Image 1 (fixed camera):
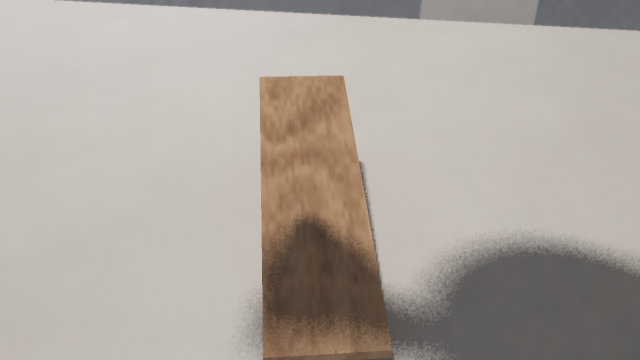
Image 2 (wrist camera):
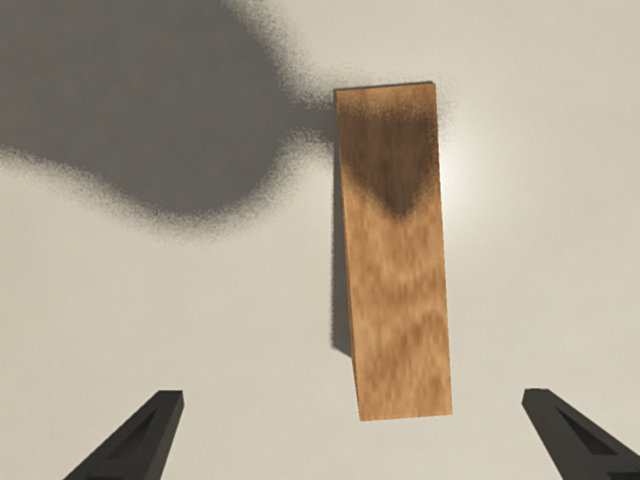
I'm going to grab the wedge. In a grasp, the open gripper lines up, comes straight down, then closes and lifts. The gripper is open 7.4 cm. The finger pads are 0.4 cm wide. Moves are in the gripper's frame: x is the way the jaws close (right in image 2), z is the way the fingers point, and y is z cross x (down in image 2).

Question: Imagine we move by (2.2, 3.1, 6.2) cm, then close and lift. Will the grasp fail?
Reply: No
